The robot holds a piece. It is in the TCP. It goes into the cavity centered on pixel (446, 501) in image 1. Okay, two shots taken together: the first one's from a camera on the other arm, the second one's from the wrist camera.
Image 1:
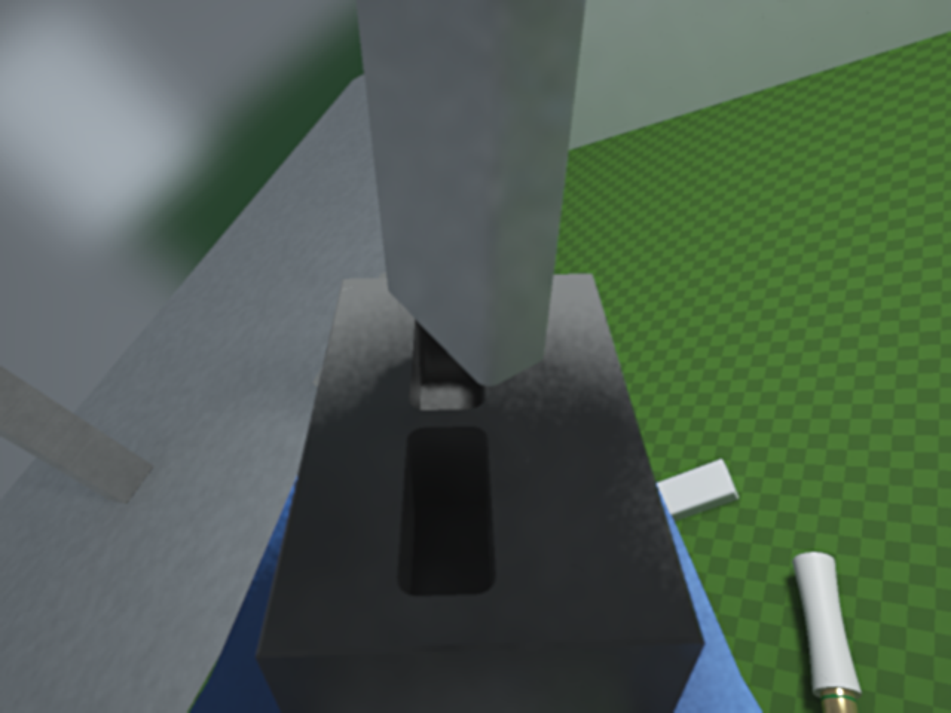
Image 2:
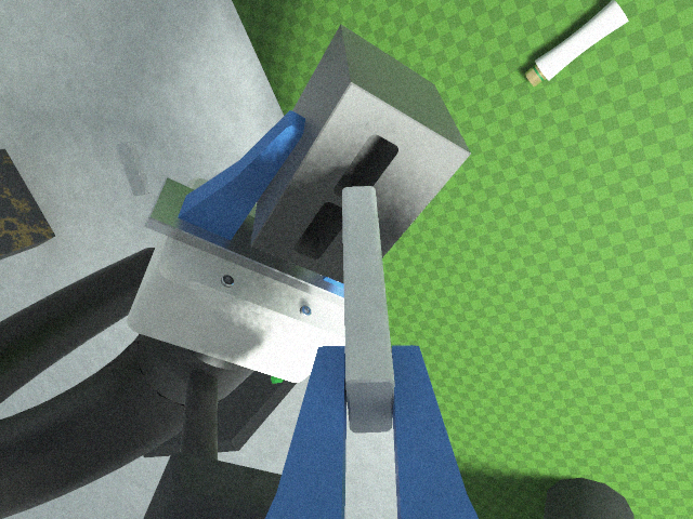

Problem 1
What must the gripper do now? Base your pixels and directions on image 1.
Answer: Tilt the piece's back end 5° farther from the camera, pivoting on its tip. Turn it 34° clockwise, as seen from its back end. Move the piece 2.4 mm left and 17.6 mm closer to the camera. Then push it straight in.

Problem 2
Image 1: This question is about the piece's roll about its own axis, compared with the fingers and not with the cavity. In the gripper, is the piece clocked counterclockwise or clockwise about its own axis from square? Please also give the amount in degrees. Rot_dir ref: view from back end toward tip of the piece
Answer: 0°

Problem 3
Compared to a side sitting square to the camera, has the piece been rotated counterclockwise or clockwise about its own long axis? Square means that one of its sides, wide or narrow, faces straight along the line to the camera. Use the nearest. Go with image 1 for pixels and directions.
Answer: Counterclockwise

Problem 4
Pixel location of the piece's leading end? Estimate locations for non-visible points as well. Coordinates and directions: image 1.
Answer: (461, 321)

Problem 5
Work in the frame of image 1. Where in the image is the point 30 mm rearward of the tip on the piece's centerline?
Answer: (460, 67)

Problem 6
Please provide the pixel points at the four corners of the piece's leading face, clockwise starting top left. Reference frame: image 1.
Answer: (388, 288), (441, 266), (544, 358), (486, 389)

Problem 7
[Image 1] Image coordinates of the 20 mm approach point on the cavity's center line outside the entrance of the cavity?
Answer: (439, 363)

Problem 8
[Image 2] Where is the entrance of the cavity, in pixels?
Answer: (321, 232)

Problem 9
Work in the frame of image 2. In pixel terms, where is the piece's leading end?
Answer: (359, 216)

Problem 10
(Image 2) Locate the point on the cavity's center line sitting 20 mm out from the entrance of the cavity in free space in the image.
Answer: (322, 273)

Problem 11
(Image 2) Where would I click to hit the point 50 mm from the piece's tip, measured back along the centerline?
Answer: (368, 369)

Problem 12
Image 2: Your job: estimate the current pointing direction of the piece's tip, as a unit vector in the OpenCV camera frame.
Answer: [-0.02, -0.71, 0.70]

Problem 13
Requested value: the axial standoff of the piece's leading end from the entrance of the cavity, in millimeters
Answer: 11.5 mm

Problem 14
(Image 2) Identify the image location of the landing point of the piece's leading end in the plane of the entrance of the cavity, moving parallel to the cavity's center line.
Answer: (356, 194)

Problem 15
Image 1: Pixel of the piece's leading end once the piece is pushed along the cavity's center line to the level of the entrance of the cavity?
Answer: (463, 391)
